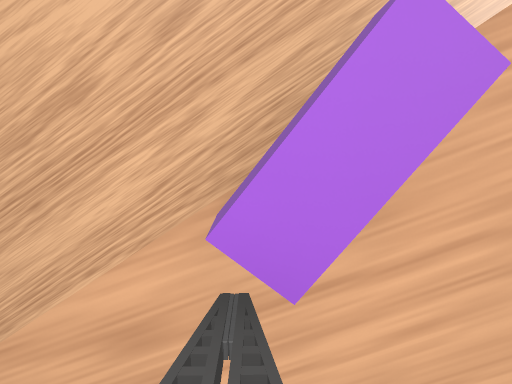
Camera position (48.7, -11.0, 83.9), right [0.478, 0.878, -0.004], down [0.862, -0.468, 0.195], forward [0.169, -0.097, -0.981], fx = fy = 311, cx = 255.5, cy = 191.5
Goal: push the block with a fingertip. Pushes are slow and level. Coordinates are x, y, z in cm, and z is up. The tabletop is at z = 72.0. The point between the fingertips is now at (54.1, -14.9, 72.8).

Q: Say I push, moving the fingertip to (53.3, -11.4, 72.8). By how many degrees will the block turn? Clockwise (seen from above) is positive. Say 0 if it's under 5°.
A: -12
